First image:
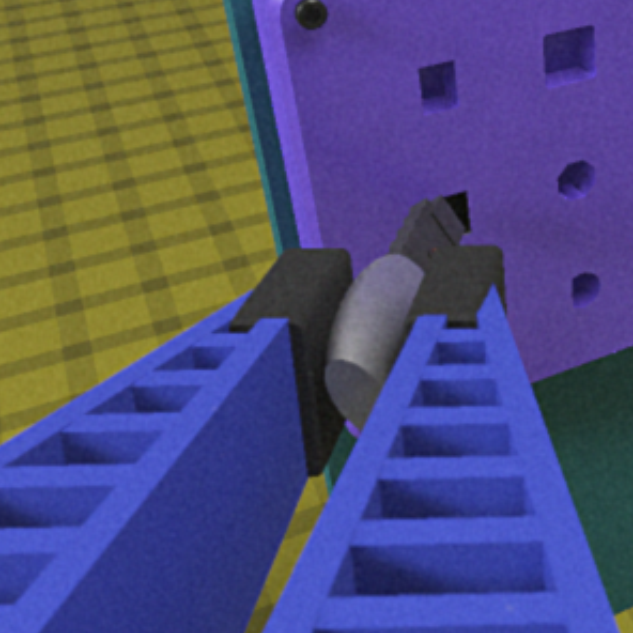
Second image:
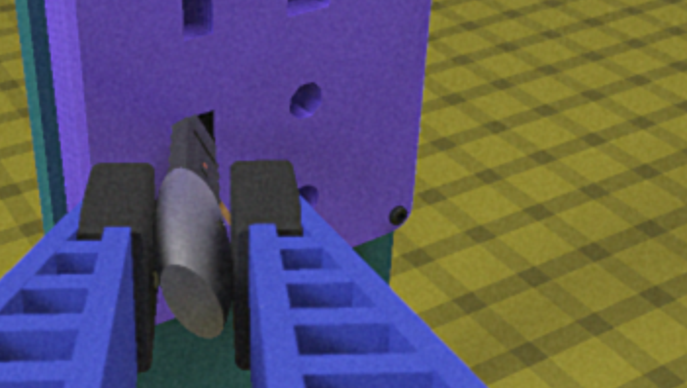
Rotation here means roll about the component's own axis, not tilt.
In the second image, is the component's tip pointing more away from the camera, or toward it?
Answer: away

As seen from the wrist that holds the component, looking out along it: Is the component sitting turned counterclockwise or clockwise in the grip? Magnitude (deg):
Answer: counterclockwise, 30 deg

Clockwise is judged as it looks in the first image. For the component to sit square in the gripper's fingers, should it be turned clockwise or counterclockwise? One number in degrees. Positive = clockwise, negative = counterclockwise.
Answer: +30

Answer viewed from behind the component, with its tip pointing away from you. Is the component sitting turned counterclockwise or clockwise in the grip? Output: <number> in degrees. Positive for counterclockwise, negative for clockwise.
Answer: +30
